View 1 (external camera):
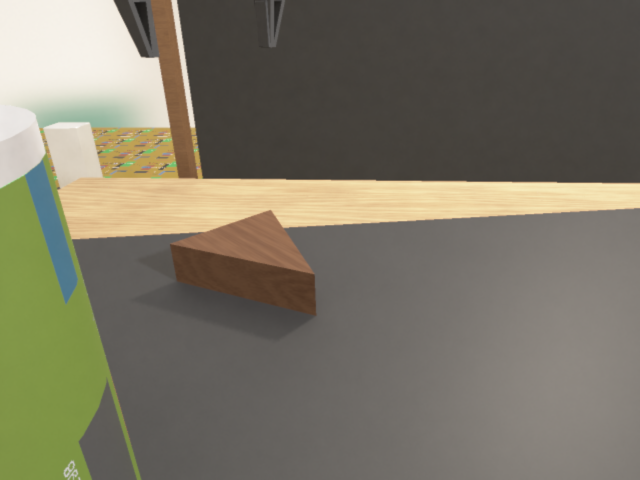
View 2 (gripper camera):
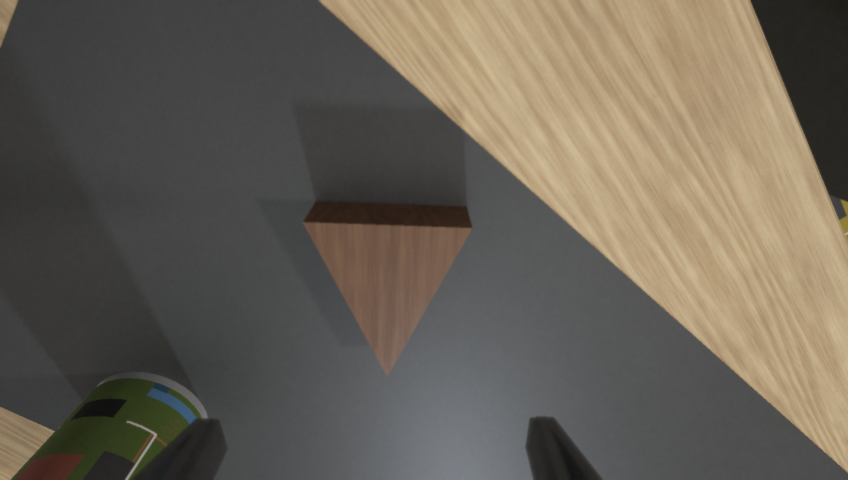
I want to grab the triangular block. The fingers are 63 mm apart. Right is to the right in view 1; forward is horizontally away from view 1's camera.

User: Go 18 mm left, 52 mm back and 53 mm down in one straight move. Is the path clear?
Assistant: Yes
